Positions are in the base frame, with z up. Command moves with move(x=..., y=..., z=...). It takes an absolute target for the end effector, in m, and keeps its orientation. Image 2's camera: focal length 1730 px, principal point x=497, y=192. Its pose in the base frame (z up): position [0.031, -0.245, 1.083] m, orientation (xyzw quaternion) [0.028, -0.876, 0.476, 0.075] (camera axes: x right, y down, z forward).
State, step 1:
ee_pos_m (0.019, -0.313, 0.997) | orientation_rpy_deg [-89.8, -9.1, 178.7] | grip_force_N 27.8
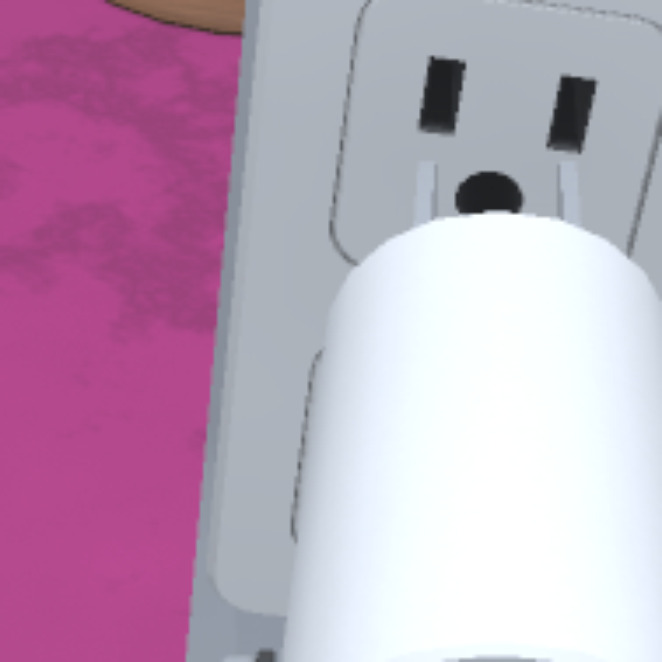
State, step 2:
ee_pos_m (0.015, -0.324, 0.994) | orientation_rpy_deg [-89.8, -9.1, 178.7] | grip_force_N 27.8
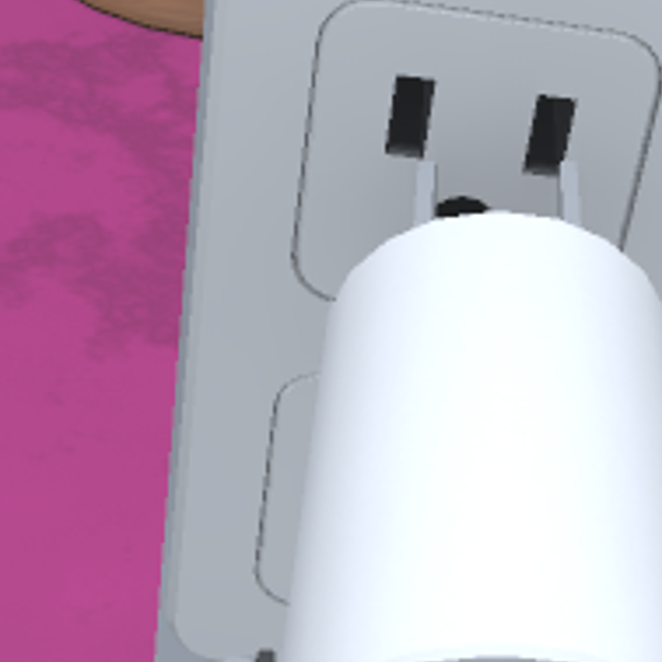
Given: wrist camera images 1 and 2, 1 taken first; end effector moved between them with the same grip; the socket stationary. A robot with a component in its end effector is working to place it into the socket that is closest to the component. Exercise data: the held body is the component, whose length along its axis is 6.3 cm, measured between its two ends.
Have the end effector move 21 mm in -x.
move(x=-0.006, y=-0.324, z=0.994)
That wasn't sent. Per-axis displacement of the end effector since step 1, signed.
(-0.004, -0.011, -0.003)
